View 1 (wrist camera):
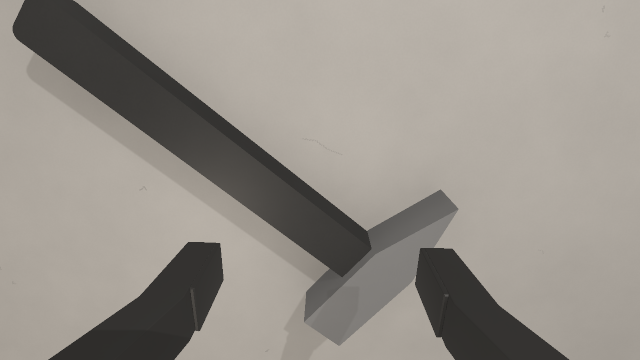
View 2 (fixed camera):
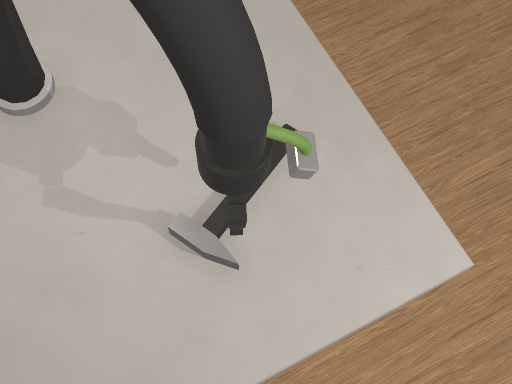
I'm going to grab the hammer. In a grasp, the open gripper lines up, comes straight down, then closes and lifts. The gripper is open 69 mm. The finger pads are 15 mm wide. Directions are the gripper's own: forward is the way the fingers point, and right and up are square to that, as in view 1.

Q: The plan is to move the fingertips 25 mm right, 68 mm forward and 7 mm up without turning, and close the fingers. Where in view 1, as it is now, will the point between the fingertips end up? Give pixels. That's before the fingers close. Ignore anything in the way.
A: (367, 181)

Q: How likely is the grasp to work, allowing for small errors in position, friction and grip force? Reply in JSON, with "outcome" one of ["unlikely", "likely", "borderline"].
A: {"outcome": "unlikely"}
